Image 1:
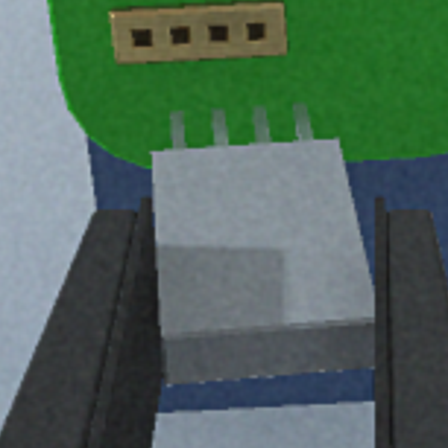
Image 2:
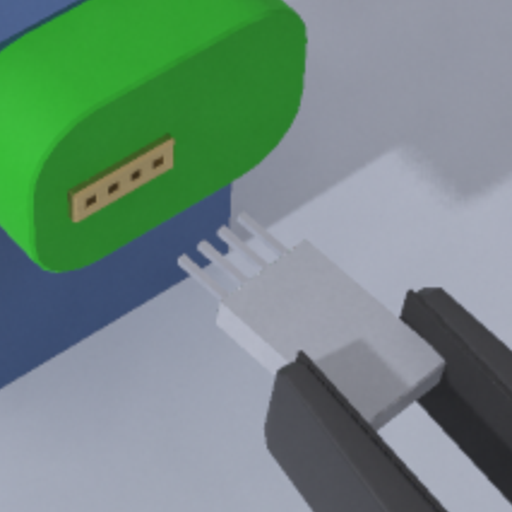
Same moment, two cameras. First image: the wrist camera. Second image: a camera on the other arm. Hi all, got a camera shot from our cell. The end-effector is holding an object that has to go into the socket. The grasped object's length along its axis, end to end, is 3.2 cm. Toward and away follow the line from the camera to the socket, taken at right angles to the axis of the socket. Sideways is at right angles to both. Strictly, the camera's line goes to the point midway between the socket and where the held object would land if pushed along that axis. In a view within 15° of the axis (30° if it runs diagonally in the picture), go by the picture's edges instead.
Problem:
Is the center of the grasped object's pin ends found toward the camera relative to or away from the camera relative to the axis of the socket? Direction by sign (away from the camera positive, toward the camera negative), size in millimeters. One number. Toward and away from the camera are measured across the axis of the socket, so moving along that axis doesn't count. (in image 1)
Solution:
1.2
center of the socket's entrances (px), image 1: [198, 36]
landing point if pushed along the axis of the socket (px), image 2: [151, 178]
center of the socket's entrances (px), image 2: [125, 182]
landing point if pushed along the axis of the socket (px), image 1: [245, 55]
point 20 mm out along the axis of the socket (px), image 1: [180, 134]
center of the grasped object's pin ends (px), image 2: [210, 237]
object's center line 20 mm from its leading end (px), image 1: [257, 248]
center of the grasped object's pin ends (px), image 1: [238, 112]
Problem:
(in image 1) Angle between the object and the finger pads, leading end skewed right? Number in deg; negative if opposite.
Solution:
-8
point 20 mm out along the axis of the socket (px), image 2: [225, 281]
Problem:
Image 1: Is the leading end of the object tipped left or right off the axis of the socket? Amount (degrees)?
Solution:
8 deg left
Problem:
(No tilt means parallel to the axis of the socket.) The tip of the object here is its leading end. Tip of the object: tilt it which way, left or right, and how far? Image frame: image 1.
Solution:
8° to the right
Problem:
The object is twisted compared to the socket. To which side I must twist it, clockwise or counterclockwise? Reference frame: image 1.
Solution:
Counterclockwise
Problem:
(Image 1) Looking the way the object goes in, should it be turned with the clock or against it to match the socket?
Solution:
Against it
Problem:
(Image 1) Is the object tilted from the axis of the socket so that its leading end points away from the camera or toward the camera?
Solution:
toward
